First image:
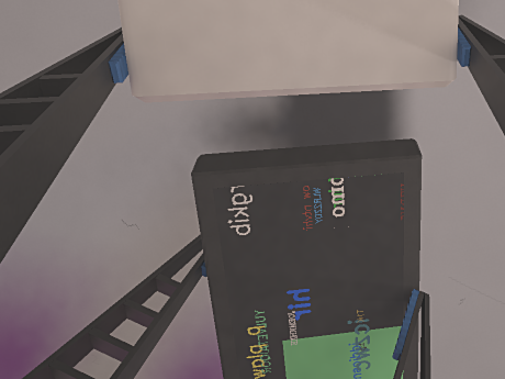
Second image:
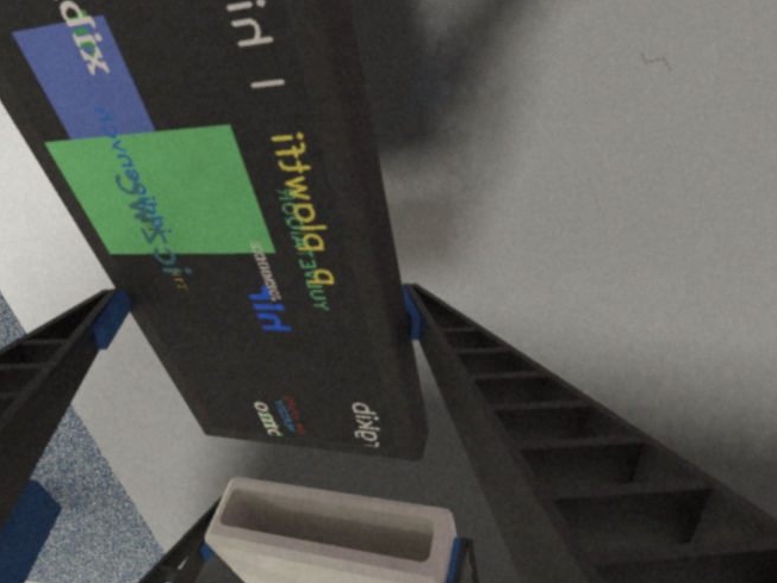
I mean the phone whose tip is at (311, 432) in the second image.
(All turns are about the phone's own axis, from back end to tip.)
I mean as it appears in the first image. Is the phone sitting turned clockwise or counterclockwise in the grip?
Counterclockwise
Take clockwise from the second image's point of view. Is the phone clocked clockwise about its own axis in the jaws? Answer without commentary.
Yes
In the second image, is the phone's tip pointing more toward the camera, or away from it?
Away
